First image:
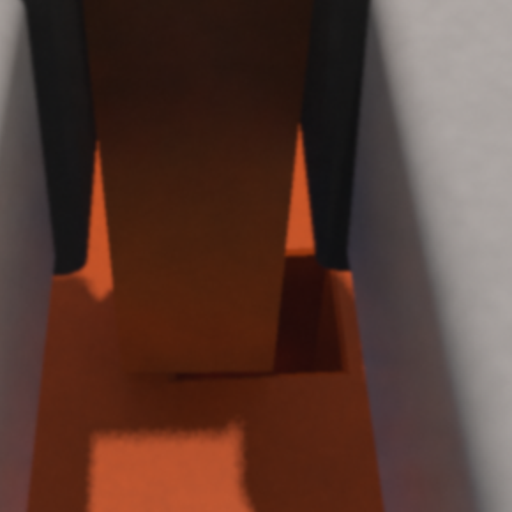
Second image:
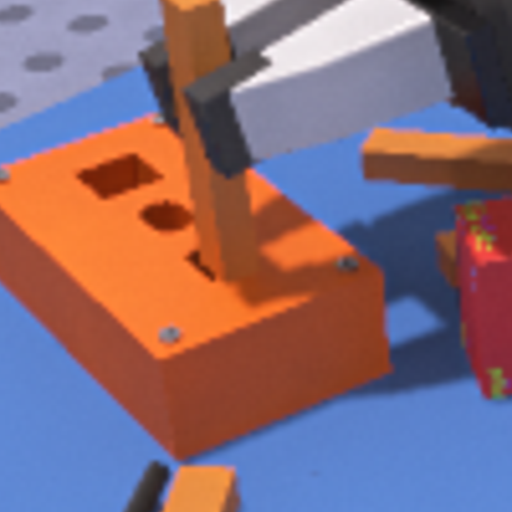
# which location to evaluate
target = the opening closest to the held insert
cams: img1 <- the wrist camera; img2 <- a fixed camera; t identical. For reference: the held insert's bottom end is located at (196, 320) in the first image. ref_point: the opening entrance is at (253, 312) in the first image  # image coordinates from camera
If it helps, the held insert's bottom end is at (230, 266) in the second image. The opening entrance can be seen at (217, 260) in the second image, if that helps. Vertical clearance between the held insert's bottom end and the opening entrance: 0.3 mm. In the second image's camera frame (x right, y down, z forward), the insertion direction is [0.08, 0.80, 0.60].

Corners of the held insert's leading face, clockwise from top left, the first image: (124, 272), (266, 270), (272, 371), (121, 372)
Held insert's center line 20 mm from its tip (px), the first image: (196, 183)
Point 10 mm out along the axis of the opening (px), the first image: (256, 250)
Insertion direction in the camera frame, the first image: [0.01, 0.66, 0.75]
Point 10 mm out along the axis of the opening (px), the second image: (212, 220)
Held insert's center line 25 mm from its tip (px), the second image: (215, 165)
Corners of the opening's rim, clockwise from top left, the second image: (182, 255), (223, 240), (253, 264), (211, 280)
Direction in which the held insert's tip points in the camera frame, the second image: [0.09, 0.80, 0.59]
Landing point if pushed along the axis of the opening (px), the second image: (230, 267)
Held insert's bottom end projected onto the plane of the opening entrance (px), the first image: (196, 321)
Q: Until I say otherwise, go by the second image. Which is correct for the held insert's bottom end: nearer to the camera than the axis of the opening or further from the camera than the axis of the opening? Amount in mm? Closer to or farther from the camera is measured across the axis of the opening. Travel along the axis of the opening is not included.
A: 3.9 mm nearer
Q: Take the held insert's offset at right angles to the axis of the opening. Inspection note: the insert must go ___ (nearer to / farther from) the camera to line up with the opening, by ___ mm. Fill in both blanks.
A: Farther from, 3.9 mm
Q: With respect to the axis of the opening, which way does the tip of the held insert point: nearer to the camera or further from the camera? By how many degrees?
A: 1° nearer
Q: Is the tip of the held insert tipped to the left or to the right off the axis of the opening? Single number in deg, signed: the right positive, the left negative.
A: 1
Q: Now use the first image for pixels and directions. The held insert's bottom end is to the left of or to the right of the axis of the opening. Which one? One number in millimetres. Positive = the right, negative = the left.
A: -4.5
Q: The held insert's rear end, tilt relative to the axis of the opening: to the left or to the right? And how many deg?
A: 1° right
